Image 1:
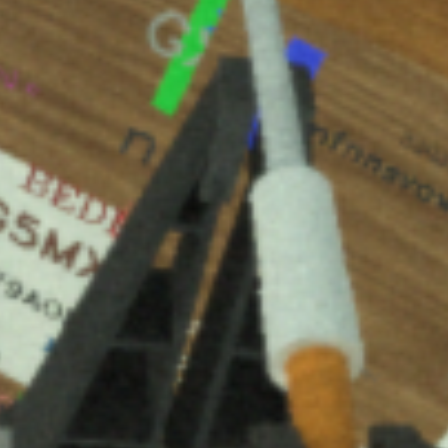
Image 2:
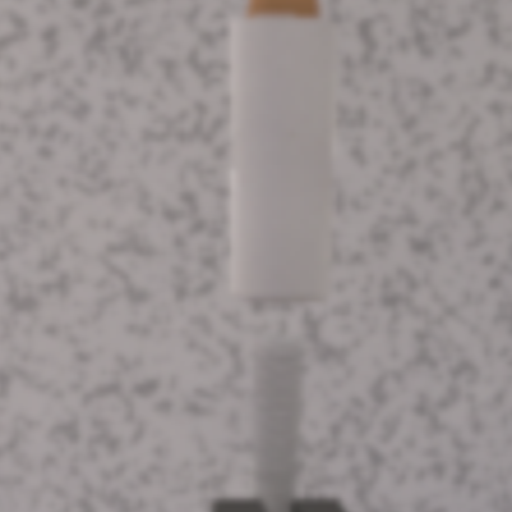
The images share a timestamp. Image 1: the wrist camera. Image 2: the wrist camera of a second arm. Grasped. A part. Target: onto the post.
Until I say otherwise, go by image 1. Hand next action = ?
It's lined up and straight, so push it straight on.
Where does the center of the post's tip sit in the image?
(287,170)
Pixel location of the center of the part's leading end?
(291,193)
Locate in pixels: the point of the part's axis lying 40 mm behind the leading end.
(324,421)
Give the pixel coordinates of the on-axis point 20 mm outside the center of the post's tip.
(302,272)
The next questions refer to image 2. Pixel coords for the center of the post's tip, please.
(278,338)
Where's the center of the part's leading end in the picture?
(279,296)
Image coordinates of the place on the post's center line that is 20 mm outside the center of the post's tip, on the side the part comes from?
(282,162)
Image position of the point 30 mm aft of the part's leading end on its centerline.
(283,32)
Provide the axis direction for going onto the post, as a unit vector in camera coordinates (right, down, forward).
[0.00, 0.98, 0.22]
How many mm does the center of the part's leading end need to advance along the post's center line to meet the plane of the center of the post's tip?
4.8 mm
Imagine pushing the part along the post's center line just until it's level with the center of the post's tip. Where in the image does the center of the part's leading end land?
(278,338)
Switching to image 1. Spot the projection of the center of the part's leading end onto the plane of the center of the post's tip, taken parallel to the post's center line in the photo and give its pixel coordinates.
(287,170)
